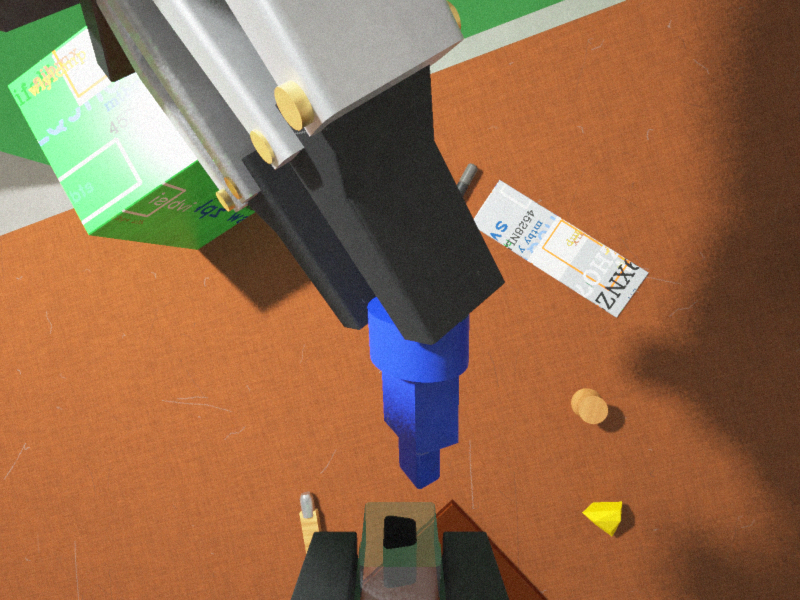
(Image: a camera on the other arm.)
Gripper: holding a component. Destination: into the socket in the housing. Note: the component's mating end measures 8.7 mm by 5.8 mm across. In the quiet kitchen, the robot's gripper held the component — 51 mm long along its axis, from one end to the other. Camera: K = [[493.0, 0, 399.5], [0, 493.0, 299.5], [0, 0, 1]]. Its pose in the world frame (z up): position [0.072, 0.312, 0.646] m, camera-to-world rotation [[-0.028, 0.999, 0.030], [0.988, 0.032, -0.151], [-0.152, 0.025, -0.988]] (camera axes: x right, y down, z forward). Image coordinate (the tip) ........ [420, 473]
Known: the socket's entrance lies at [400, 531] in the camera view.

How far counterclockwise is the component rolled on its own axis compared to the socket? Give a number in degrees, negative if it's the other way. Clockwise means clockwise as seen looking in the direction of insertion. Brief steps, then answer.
Across its tip, its midline runs from [407, 478] to [432, 469]
Matched to the socket, that would run from [406, 473] to [434, 473]
So it's rolled about 26° counterclockwise
=> 26

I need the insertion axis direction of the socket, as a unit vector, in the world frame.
[0.97, -0.01, -0.25]

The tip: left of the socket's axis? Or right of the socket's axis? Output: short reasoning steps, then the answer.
Tip at [420, 473], socket at [400, 531]
Gap along the axis ≈ 14.3 mm
Pushed straight in, it lands at [419, 532]
Its miss has a component of 19.7 px right
Scale that way ≈ 4.75 px/mm
Offset = 19.7 / 4.75 = 4.1 mm
=> Right

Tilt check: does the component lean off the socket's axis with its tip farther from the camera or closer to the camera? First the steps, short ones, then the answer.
Tip at [420, 473]
20 mm back along its center line: [418, 384]
If it were straight, that would be at [421, 382]
The difference has a component of 1.9 px closer to the camera
At about 2.3 px/mm, that's 1.9 / 2.3 = 0.8 mm
Its tail end leans asin(0.8 / 20) = 2° that way, so its tip points farther from the camera
=> Farther

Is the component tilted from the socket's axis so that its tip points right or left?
Right

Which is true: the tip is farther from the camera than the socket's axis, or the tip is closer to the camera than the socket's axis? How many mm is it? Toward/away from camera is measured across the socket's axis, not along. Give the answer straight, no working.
Closer, 0.2 mm

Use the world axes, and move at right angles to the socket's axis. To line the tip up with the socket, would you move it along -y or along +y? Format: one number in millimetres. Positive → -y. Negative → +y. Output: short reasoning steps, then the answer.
Move right ≈ -4.2 mm, along [-0.02, 0.99, -0.13]
Move farther from the camera ≈ 0.2 mm, along [-0.25, -0.13, -0.96]
y: -4.2 × 0.99 + 0.2 × -0.13 = -4.2 mm
=> 4.2

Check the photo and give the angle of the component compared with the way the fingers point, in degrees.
30 degrees

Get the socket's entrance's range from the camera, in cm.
11.5 cm

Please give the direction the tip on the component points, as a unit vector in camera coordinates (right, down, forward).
[0.03, 0.95, 0.31]
